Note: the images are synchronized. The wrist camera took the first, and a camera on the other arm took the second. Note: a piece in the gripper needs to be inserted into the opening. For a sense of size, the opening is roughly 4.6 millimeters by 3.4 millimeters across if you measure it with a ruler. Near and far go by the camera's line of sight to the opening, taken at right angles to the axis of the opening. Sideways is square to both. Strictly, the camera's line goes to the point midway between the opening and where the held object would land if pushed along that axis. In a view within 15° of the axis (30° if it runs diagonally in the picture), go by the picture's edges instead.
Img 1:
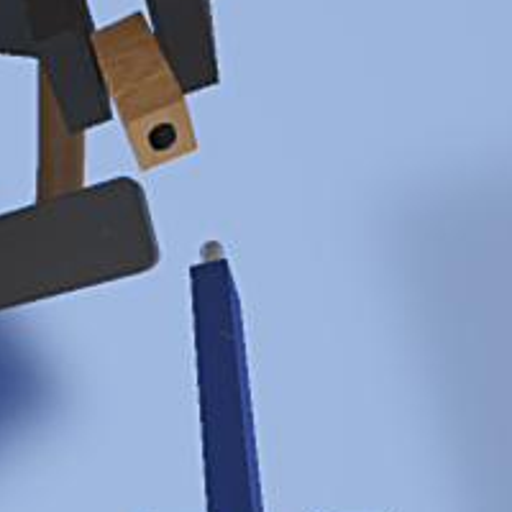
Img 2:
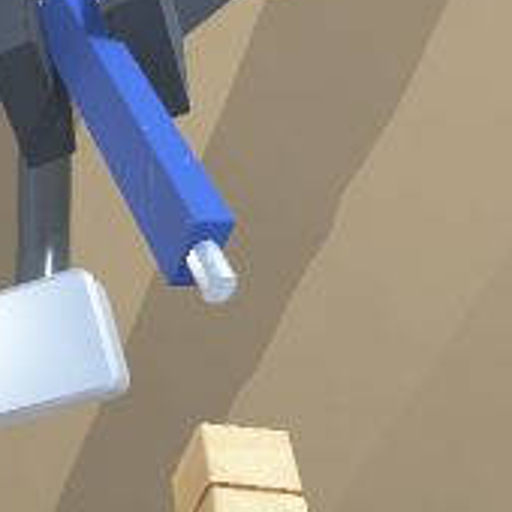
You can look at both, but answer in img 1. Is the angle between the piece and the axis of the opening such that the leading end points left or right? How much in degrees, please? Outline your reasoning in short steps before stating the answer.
Leading end at (212, 250)
30 mm back along its center line: (230, 454)
If it were straight, that would be at (297, 444)
The difference has a component of 65.4 px left
At about 9.93 px/mm, that's 65.4 / 9.93 = 6.6 mm
Its tail end leans asin(6.6 / 30) = 13° that way, so its leading end points right
=> 13° right

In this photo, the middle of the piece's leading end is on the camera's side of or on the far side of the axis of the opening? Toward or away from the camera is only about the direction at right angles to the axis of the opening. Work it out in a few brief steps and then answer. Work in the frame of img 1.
Img 1: leading end at (212, 250), opening at (162, 137)
Img 2: leading end at (221, 289), opening at (227, 458)
Let g be the gap along the axis, d the offset away from img 1's camera, and s the offset to the right in img 1
s ≈ 0.0 mm
In img 1 it looks 16.1 mm out along the axis: 0.66 g + 0.75 d = 16.1
In img 2 it looks 2.6 mm across the axis (right is positive): 0.49 d + 0.87 s = 2.6
Solving: g = 18.4 mm, d = 5.3 mm
=> far side

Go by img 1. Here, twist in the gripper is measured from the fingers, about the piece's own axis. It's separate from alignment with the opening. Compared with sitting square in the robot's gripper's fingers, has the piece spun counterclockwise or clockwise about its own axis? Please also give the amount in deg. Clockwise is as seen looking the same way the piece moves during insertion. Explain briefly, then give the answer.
Across its leading end, its midline runs from (200, 253) to (223, 248)
Square in the fingers, that would run from (201, 249) to (223, 251)
So it's rolled about 31° counterclockwise
=> 31° counterclockwise

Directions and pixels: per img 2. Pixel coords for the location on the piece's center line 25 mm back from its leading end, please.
(143, 152)

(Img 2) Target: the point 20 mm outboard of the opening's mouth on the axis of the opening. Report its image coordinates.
(199, 313)

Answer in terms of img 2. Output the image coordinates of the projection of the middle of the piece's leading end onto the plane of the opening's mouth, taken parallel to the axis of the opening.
(251, 424)

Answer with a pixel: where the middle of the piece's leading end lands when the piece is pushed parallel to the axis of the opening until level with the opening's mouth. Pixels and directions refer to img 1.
(173, 162)
